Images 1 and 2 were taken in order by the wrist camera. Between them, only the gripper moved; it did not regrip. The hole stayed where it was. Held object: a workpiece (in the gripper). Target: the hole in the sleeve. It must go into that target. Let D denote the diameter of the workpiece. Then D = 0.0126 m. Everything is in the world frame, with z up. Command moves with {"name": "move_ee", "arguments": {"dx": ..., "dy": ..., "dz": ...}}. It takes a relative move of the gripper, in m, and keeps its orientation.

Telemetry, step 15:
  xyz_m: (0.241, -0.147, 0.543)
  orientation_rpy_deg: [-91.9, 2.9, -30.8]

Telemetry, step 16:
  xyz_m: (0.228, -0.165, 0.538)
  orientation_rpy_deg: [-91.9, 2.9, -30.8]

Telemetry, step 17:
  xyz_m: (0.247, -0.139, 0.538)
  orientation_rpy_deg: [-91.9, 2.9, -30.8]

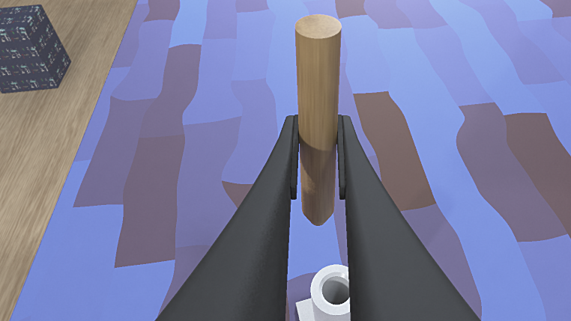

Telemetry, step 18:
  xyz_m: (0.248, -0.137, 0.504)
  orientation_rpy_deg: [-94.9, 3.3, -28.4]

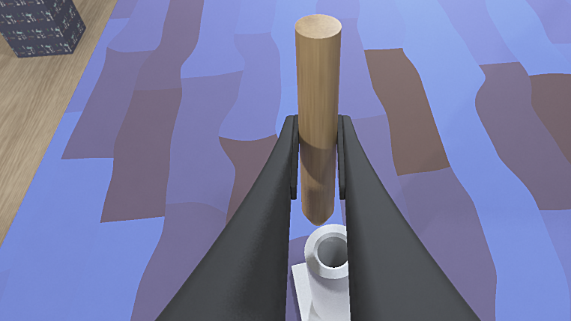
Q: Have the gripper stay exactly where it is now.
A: {"name": "move_ee", "arguments": {"dx": 0.000, "dy": 0.000, "dz": 0.000}}
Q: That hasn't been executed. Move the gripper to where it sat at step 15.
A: {"name": "move_ee", "arguments": {"dx": -0.007, "dy": -0.010, "dz": 0.039}}
